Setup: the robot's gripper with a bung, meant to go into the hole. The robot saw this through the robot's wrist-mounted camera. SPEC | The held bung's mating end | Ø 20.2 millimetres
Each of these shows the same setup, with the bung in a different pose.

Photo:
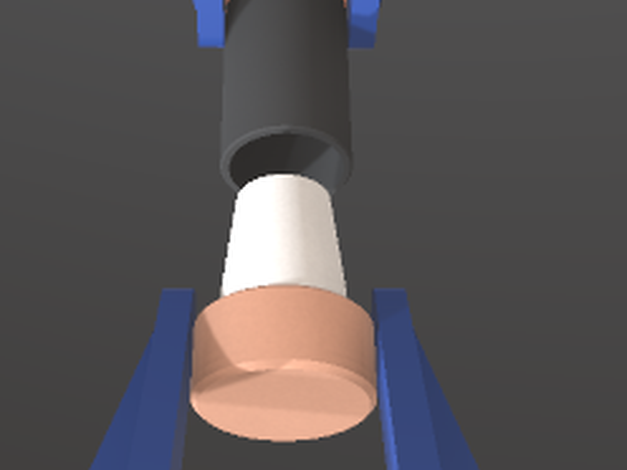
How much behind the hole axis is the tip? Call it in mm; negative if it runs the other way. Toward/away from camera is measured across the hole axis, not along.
-7.7

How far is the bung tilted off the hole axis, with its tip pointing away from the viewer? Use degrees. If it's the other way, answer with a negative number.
0

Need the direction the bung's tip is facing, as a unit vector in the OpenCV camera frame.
[0.01, -0.87, 0.49]

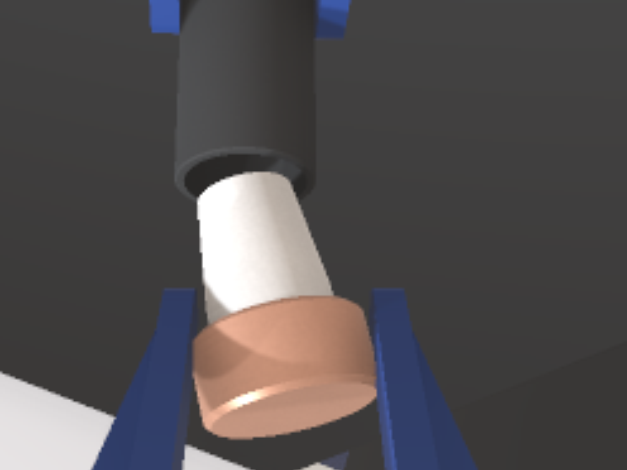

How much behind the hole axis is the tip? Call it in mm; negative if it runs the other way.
-1.8

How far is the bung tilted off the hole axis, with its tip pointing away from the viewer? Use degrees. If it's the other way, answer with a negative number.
0

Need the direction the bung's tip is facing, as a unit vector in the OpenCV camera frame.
[-0.21, -0.92, 0.33]

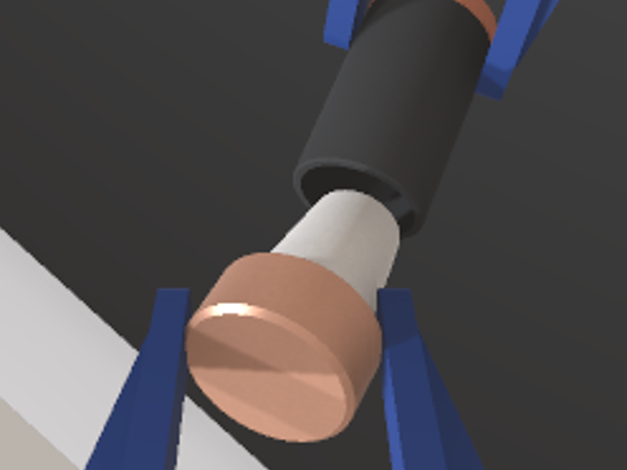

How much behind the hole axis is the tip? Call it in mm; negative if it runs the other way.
+1.5

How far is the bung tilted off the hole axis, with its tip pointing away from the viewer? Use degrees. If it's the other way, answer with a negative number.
+18

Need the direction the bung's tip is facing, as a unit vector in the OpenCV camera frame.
[0.42, -0.65, 0.64]

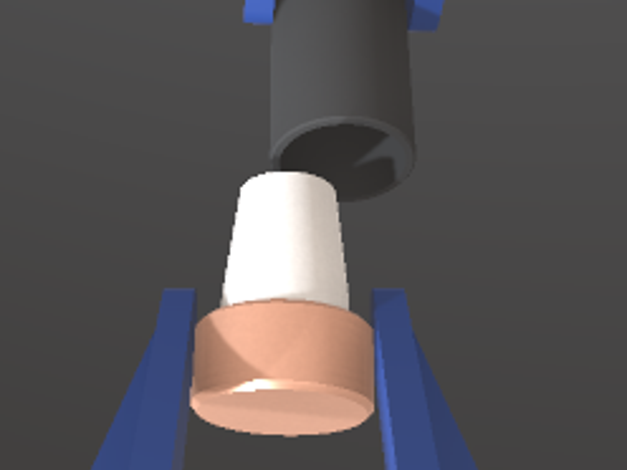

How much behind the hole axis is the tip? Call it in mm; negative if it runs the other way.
+4.1

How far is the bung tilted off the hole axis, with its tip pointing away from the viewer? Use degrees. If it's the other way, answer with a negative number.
-7

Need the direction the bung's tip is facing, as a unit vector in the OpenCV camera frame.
[0.03, -0.93, 0.36]

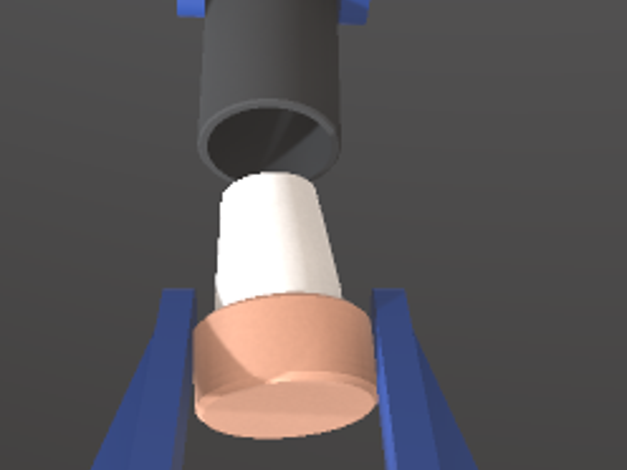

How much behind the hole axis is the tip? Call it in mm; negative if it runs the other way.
+4.6

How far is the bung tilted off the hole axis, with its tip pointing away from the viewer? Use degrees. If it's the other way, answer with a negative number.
-6

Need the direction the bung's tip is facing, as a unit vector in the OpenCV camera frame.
[-0.08, -0.91, 0.41]

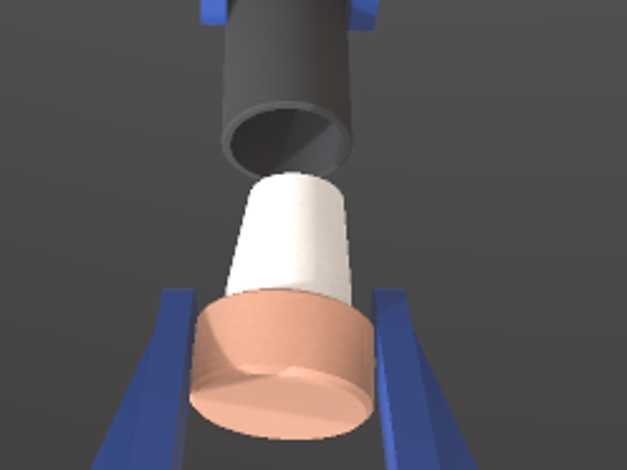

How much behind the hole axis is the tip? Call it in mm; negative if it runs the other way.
-8.1

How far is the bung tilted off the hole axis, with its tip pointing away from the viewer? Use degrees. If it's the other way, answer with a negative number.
-3

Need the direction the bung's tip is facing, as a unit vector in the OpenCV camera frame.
[0.08, -0.89, 0.45]

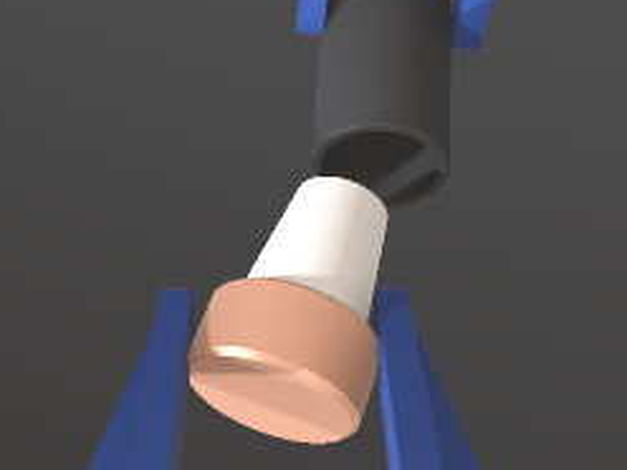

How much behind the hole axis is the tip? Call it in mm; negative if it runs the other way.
-0.8

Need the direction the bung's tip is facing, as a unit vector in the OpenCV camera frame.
[0.33, -0.83, 0.45]
